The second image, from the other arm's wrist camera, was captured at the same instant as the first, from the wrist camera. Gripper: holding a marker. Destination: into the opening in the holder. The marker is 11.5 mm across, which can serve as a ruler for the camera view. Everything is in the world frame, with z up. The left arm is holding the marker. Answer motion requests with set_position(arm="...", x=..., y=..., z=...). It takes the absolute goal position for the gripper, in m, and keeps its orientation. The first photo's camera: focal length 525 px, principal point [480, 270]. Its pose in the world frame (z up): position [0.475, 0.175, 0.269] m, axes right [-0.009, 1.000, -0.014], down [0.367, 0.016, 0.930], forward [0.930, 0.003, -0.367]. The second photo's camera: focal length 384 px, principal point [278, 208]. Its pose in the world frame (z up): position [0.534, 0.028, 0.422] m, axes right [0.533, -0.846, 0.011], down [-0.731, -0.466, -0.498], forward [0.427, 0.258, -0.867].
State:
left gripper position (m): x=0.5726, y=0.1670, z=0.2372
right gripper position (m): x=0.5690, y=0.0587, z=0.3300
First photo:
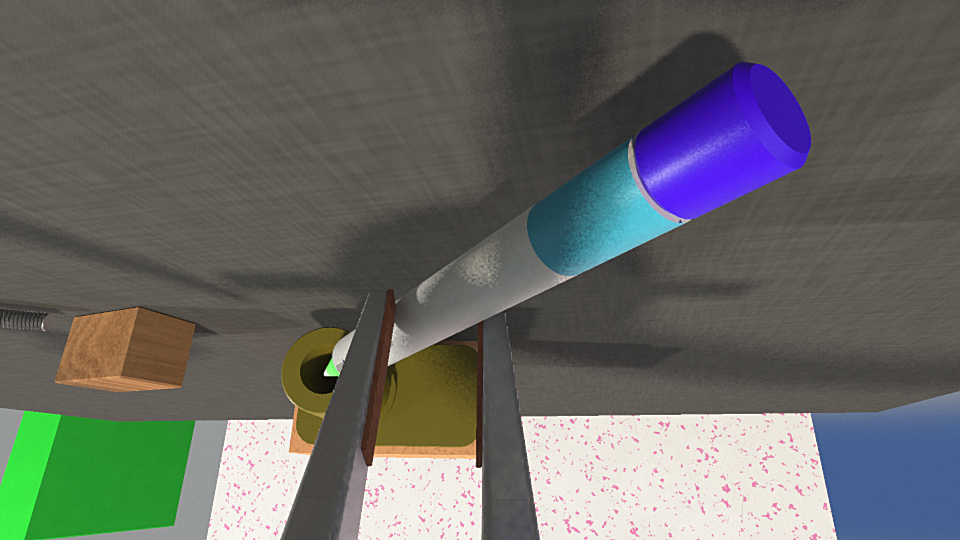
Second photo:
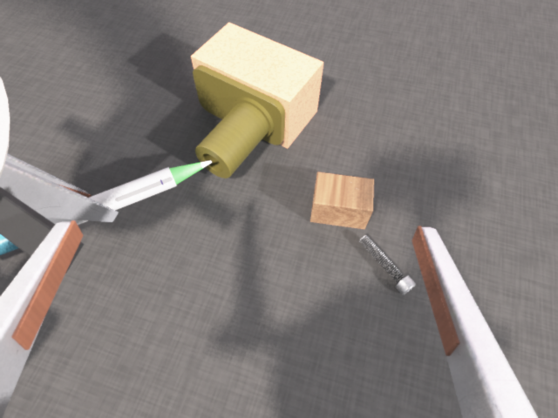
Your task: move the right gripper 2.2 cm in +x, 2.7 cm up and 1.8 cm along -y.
set_position(arm="right", x=0.5910, y=0.0407, z=0.3570)
